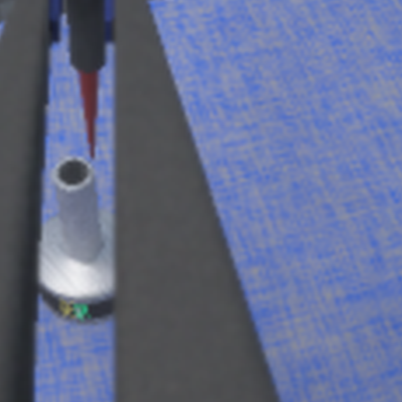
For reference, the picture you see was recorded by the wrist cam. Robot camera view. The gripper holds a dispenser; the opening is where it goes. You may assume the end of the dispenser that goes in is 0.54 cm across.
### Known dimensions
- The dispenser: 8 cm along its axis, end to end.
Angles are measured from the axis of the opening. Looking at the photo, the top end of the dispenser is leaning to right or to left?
right

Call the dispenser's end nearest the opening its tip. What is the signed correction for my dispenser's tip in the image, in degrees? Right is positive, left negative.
2°

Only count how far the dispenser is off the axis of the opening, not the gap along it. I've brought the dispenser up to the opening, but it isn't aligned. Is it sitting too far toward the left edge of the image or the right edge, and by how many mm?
The right edge, 5.2 mm

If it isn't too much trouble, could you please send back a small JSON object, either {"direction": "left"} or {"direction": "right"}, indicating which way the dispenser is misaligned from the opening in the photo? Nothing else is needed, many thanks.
{"direction": "right"}
